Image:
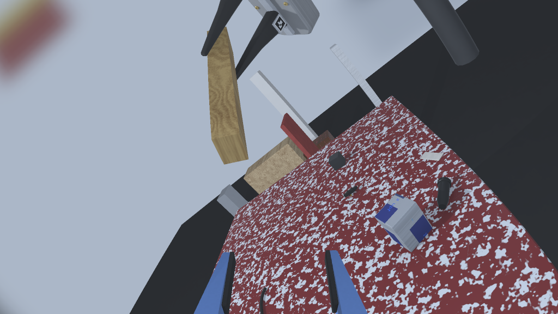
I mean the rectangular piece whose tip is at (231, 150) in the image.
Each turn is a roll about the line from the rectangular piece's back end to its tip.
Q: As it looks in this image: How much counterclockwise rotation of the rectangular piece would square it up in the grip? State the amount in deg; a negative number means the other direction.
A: 27
